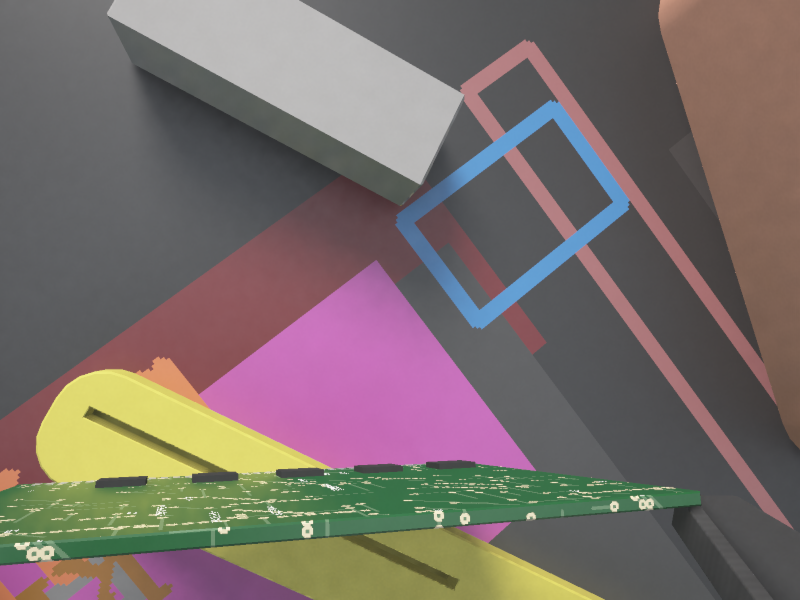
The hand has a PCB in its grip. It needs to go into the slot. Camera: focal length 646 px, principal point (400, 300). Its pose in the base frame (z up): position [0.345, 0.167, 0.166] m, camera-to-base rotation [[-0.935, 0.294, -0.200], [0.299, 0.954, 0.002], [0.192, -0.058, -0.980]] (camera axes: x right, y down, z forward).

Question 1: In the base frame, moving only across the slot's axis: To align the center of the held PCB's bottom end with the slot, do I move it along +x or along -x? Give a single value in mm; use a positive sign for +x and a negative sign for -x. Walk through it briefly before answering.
Move right ≈ 3.2 mm, along [-0.95, 0.31, 0.00]
Move toward the bottom of the picture ≈ 6.7 mm, along [0.31, 0.95, 0.00]
x: 3.2 × -0.95 + 6.7 × 0.31 = -1.0 mm
Final answer: -1.0
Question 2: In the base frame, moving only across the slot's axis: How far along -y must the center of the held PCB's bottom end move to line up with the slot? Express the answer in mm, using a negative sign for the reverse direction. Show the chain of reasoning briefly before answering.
Move right ≈ 3.2 mm, along [-0.95, 0.31, 0.00]
Move toward the bottom of the picture ≈ 6.7 mm, along [0.31, 0.95, 0.00]
y: 3.2 × 0.31 + 6.7 × 0.95 = 7.4 mm
Final answer: -7.4
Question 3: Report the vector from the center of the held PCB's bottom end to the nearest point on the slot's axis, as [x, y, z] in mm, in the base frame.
[-1.0, 7.3, 0.0]
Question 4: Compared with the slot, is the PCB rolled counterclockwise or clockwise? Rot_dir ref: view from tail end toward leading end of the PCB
Counterclockwise
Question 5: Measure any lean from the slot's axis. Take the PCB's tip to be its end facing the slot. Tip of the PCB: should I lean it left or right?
Right.
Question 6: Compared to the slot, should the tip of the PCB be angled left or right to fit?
Right.
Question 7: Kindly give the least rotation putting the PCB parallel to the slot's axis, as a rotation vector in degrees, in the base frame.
[-5, 9, 0]
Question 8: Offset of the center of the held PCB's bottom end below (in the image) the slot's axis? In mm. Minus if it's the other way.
-6.7
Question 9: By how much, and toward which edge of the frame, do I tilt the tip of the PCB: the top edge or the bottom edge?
7° toward the top edge
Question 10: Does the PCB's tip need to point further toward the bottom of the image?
No
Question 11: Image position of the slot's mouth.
(280, 502)
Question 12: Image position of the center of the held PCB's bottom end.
(263, 476)
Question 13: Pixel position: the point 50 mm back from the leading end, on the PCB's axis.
(315, 506)
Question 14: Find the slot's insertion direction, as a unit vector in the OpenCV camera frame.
[-0.19, 0.06, 0.98]
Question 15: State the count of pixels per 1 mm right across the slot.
5.1
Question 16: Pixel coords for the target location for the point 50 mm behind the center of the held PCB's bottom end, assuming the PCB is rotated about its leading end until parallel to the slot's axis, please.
(256, 569)
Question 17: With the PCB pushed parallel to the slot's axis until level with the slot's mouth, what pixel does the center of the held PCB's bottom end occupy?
(264, 468)
